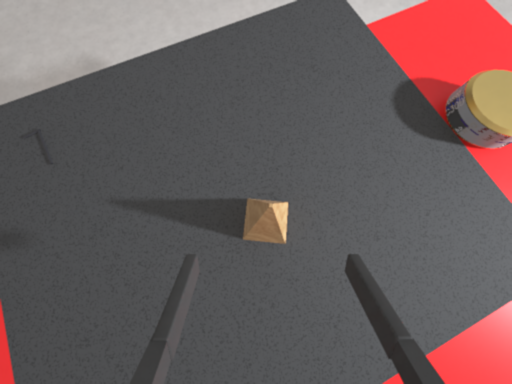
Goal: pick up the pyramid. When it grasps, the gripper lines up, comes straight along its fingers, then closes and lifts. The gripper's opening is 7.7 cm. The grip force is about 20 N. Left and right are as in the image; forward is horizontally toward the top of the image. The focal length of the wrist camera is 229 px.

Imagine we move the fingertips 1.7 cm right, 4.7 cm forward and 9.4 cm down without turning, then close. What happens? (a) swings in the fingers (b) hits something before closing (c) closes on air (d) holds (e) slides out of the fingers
d
